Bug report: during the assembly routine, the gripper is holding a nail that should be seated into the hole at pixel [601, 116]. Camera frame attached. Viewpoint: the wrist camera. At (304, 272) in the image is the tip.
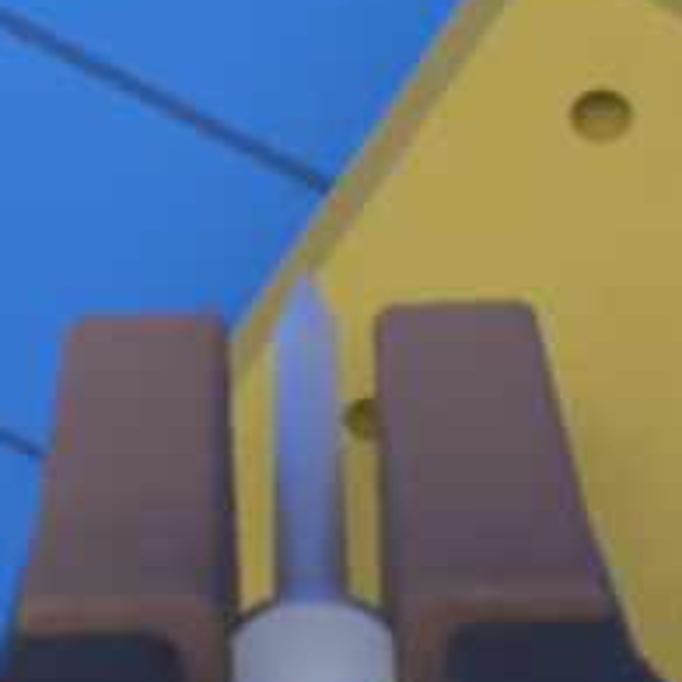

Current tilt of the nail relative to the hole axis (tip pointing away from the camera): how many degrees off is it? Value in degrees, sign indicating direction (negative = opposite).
-1.6
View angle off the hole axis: 30.1°
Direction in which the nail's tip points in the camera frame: [0.03, -0.52, 0.85]
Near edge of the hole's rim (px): (605, 89)
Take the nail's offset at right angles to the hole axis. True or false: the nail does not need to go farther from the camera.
True
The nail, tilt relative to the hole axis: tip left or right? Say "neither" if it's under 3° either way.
Left
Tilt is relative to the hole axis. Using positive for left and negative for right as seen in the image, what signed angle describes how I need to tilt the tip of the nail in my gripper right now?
-7.0°
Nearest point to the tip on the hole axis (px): (605, 289)
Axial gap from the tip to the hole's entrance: 22 mm
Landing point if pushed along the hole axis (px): (336, 104)
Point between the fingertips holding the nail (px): (305, 462)
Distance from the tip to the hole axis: 19 mm
